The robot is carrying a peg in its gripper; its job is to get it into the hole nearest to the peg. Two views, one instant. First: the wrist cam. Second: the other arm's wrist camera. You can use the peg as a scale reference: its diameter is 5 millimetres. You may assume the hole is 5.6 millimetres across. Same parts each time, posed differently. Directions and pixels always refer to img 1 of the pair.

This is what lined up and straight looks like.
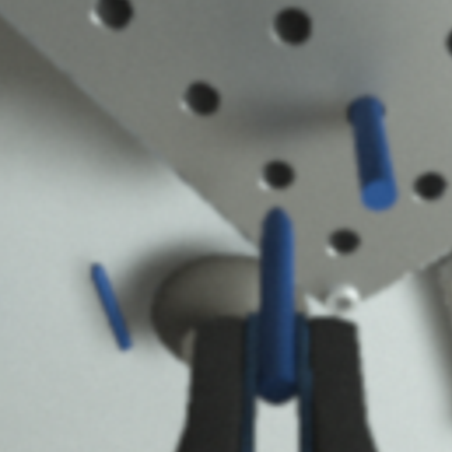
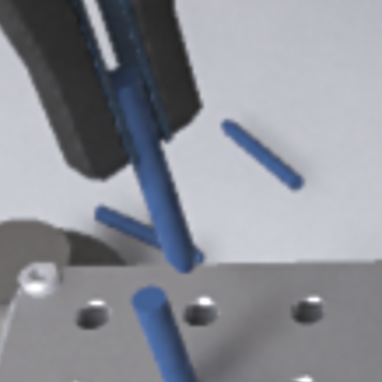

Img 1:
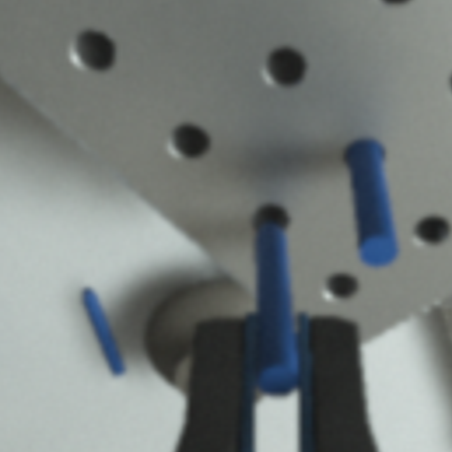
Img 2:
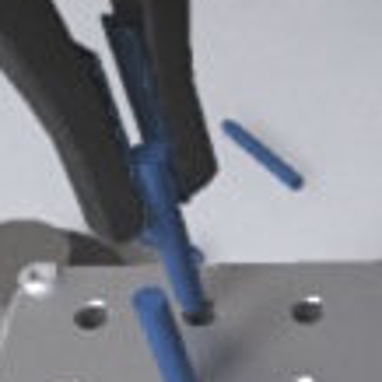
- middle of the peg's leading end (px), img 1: [270, 230]
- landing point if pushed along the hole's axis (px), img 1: [270, 229]
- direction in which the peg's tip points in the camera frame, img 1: [-0.06, -0.55, 0.83]

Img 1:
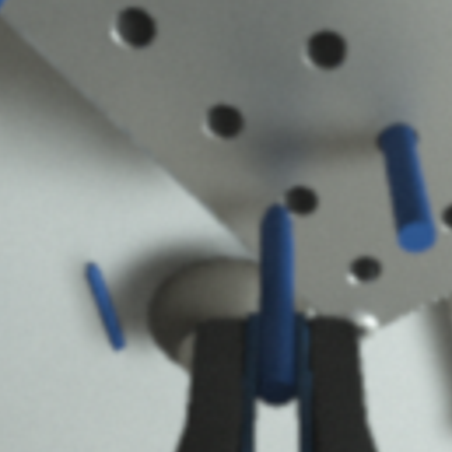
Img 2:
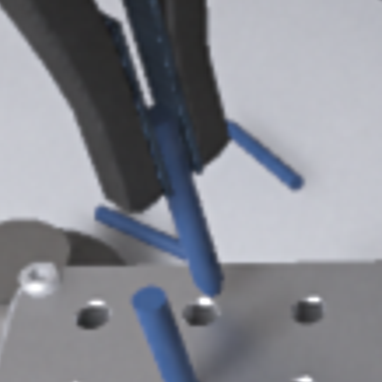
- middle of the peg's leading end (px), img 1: [276, 211]
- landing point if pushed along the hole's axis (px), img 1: [276, 202]
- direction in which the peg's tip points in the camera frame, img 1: [-0.02, -0.67, 0.74]

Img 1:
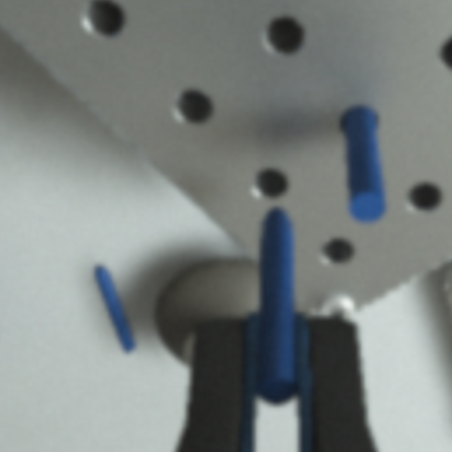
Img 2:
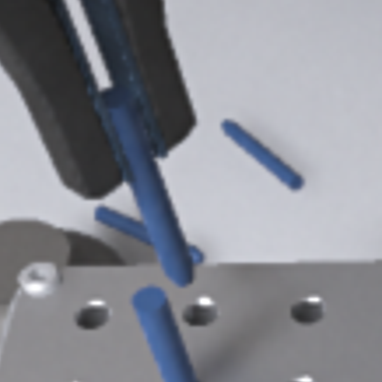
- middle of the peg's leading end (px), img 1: [276, 215]
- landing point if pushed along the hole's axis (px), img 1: [278, 181]
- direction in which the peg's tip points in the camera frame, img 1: [-0.02, -0.65, 0.76]

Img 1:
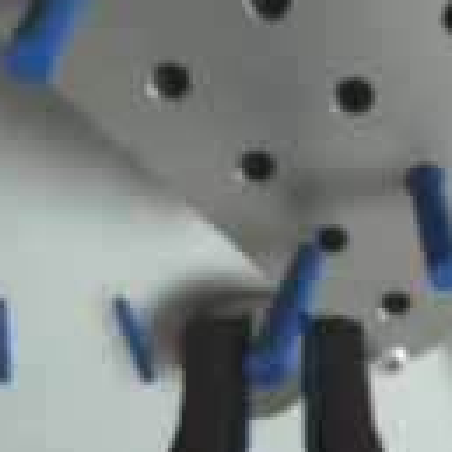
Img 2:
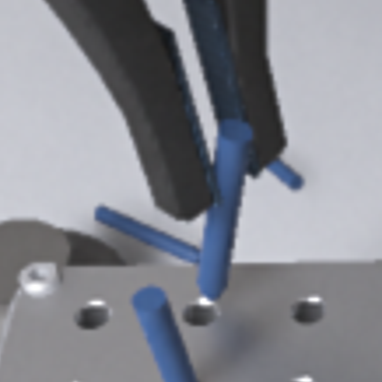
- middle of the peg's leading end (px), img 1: [311, 250]
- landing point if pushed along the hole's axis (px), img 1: [311, 242]
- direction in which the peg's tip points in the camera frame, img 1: [0.17, -0.43, 0.89]

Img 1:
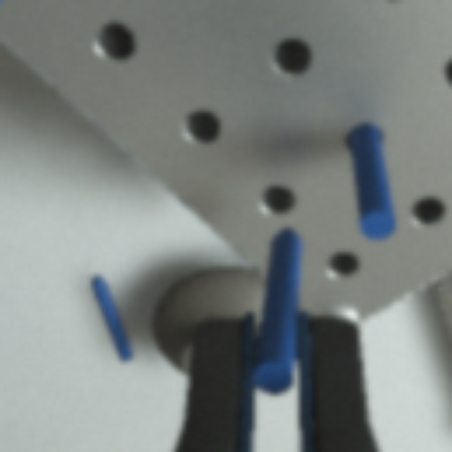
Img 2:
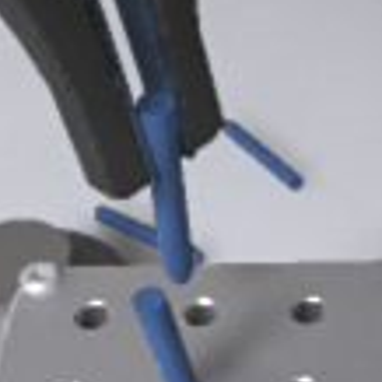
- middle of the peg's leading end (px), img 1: [287, 235]
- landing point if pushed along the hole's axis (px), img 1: [286, 199]
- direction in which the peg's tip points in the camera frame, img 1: [0.03, -0.52, 0.85]
